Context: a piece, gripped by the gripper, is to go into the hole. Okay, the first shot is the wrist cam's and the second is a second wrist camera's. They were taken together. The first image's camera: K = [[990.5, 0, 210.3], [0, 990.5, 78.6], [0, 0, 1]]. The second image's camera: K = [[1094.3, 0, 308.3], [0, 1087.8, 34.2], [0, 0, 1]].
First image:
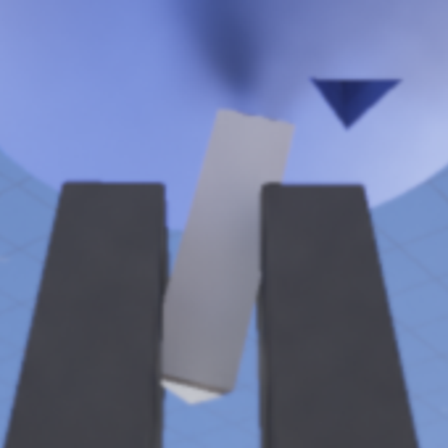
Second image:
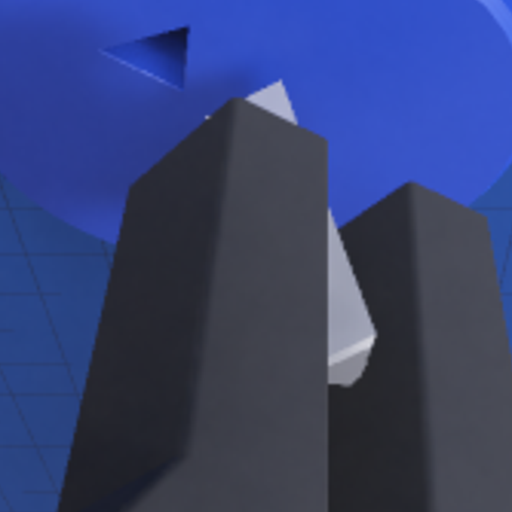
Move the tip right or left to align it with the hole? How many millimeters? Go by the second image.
Left, 9 mm

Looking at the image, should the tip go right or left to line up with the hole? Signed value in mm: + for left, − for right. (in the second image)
9

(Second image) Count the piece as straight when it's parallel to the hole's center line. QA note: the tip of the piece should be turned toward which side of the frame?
Right

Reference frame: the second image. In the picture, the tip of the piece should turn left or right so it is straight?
right

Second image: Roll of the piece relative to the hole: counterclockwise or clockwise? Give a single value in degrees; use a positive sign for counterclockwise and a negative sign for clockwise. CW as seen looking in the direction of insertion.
0.3

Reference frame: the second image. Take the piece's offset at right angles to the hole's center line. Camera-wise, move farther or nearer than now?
Nearer

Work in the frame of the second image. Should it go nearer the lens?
Yes
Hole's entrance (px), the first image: (352, 97)
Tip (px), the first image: (257, 124)
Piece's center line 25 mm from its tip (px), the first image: (196, 363)
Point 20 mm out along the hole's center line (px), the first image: (373, 266)
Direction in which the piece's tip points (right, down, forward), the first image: [0.24, -0.82, 0.52]
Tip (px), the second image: (251, 108)
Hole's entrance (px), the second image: (157, 56)
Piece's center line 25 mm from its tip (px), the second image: (331, 341)
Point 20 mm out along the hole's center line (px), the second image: (131, 241)
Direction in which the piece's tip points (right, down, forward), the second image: [-0.29, -0.70, 0.65]
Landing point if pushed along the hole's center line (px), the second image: (252, 89)
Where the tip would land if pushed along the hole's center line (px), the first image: (256, 107)
